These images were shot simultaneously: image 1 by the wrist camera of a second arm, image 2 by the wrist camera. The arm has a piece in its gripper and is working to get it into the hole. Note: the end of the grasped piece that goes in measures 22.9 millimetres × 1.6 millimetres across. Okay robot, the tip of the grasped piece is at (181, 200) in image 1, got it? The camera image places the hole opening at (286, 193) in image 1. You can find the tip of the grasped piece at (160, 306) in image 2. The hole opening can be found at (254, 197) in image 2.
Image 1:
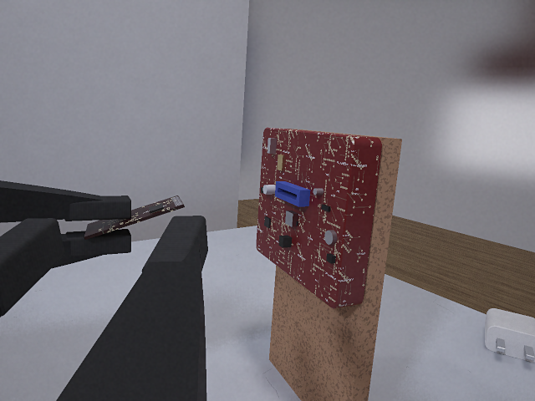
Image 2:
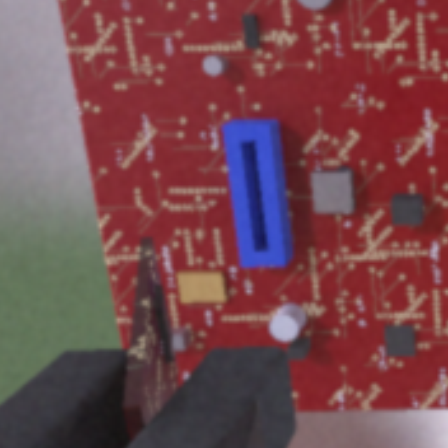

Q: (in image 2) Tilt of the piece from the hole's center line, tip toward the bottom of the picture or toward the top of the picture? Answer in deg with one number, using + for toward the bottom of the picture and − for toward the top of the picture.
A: -5
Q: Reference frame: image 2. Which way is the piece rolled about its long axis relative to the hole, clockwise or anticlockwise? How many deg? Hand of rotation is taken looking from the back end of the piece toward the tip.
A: 0°
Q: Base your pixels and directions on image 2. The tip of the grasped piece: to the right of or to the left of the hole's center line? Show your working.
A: Tip at (160, 306), hole at (254, 197)
Gap along the axis ≈ 63.8 mm
Pushed straight in, it lands at (271, 204)
Its miss has a component of 16.2 px to the right
Scale that way ≈ 4.66 px/mm
Offset = 16.2 / 4.66 = 3.5 mm
Answer: Right
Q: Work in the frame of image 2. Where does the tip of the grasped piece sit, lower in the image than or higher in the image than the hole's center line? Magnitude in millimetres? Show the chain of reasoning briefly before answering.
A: Tip at (160, 306), hole at (254, 197)
Gap along the axis ≈ 63.8 mm
Pushed straight in, it lands at (271, 204)
Its miss has a component of 7.2 px toward the bottom of the picture
Scale that way ≈ 4.56 px/mm
Offset = 7.2 / 4.56 = 1.6 mm
Answer: Lower, 1.6 mm
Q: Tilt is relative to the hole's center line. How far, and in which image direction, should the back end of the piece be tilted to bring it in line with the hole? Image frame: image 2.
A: 19° to the left
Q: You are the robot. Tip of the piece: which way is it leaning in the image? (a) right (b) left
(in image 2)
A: b
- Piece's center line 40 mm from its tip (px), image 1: (105, 225)
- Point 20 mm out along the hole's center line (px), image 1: (256, 193)
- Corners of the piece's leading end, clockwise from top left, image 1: (178, 195), (183, 204), (184, 207), (178, 197)
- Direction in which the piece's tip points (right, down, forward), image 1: [0.91, -0.31, 0.28]
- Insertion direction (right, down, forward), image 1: [0.89, -0.02, 0.45]
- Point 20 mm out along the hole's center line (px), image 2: (225, 221)
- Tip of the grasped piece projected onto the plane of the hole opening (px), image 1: (285, 198)
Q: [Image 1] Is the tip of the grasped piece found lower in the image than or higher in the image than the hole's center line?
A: Lower
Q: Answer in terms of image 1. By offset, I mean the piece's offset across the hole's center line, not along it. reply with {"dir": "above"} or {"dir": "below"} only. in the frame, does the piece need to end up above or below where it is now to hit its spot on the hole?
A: {"dir": "above"}
